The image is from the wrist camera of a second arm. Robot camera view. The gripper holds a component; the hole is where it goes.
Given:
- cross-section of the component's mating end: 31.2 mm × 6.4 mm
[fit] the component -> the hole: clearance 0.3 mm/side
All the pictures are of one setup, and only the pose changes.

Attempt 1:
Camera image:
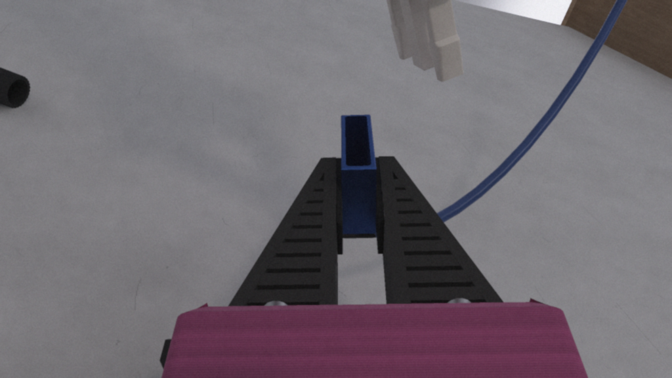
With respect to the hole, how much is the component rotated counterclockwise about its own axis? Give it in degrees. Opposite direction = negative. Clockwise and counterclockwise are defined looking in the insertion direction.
18
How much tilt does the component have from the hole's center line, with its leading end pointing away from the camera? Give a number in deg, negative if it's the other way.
0

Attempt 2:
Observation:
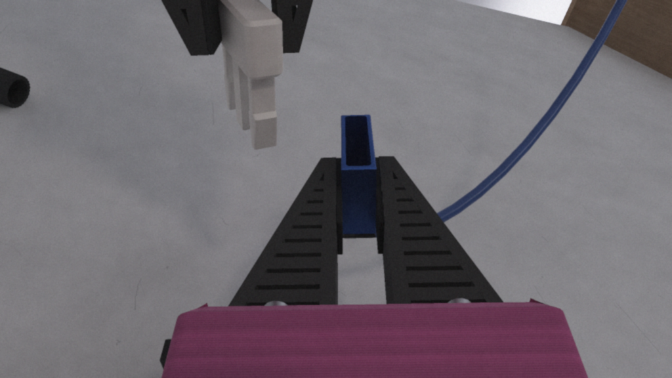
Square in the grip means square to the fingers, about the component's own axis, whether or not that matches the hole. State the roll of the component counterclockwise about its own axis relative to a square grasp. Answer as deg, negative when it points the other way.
24
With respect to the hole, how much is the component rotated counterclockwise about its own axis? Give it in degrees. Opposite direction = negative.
24
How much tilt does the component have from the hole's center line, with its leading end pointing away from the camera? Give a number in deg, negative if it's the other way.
2

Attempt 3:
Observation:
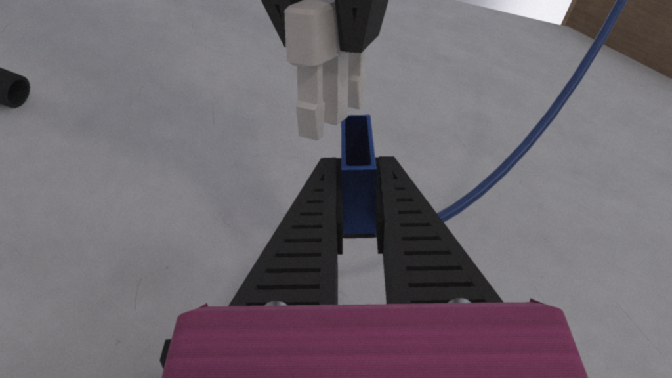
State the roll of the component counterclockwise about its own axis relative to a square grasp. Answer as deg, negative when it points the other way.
-4
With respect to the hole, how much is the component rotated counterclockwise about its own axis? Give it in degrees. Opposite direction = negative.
-28
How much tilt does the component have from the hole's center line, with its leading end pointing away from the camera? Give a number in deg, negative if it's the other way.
-2

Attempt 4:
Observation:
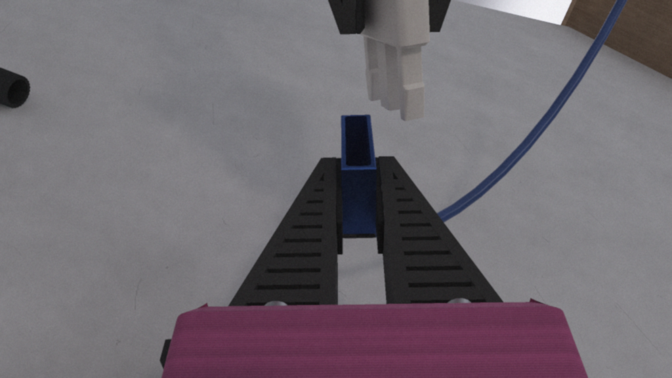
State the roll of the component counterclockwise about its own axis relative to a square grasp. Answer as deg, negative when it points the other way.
26
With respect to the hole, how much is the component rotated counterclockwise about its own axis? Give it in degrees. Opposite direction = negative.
20
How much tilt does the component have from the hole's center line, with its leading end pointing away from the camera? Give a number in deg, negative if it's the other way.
-7

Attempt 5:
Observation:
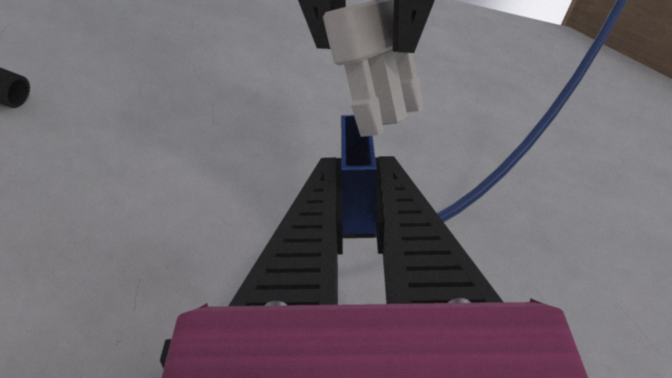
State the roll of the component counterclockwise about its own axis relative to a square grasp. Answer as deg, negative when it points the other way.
-22
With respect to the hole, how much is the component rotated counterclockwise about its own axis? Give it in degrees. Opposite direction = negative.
-33
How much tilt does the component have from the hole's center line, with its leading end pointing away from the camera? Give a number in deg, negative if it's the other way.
-14

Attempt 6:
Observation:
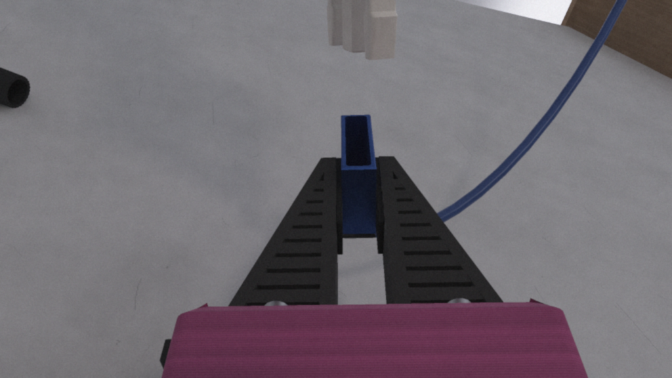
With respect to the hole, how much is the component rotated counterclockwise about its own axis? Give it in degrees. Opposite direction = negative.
21
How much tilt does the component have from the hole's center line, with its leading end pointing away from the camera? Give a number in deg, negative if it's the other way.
-10

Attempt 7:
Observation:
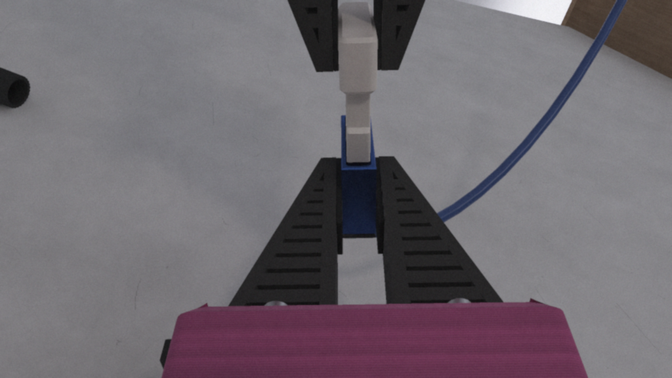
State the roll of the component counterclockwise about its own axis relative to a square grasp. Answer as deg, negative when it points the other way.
0
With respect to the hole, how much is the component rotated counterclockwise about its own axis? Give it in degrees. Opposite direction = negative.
0
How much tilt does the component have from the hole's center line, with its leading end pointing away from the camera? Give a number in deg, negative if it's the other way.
0

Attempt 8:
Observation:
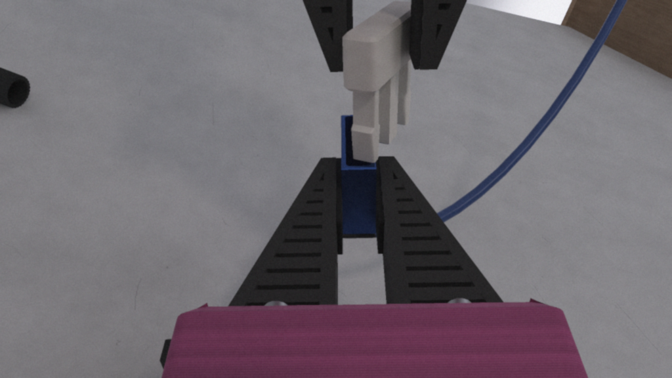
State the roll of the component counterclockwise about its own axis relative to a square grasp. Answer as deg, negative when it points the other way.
-25
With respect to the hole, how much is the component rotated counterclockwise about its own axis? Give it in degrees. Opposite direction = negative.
-25
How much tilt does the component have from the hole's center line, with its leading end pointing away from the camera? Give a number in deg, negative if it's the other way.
0
